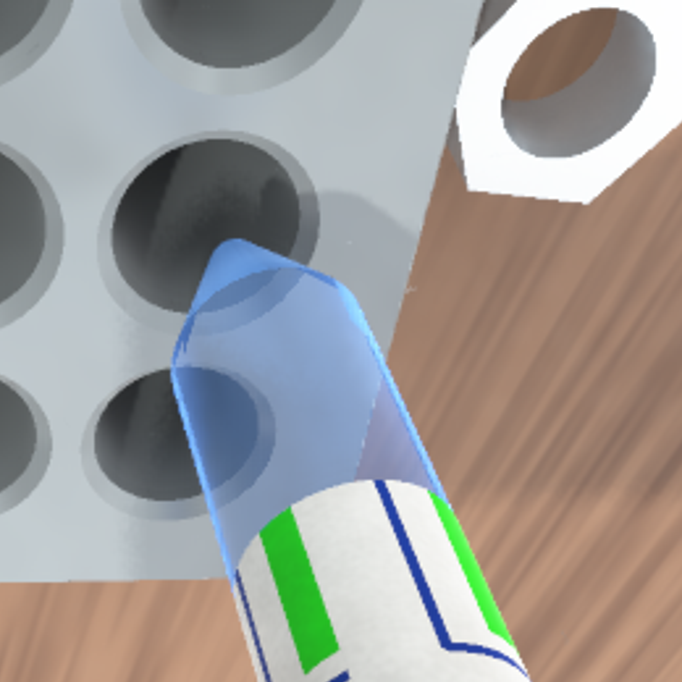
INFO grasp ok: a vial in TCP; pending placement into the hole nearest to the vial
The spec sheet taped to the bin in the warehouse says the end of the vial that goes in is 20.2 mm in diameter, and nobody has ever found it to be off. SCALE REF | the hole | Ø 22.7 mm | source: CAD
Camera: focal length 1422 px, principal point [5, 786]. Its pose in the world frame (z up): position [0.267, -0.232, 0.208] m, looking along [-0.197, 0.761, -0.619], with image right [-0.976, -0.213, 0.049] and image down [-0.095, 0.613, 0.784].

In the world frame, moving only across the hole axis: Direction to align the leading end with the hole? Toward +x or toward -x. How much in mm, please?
-x, 1.0 mm
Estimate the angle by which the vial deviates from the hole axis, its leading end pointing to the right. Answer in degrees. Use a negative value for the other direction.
-3
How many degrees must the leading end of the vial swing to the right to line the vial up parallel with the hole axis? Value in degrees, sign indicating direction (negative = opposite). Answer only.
3
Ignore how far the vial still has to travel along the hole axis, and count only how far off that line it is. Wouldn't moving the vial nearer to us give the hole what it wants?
No
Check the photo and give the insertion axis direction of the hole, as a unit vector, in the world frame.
[0.00, 0.00, -1.00]
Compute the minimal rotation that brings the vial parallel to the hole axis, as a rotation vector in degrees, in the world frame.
[-1, 3, 0]
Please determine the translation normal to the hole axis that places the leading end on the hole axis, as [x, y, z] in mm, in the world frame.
[-1.0, 5.6, 0.0]
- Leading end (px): [232, 259]
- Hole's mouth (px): [207, 239]
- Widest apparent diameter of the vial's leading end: 48 px
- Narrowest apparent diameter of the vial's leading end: 39 px
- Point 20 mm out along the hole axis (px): [232, 338]
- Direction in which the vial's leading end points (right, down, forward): [-0.10, -0.78, 0.62]
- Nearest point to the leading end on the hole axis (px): [224, 305]
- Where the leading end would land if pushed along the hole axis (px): [215, 194]
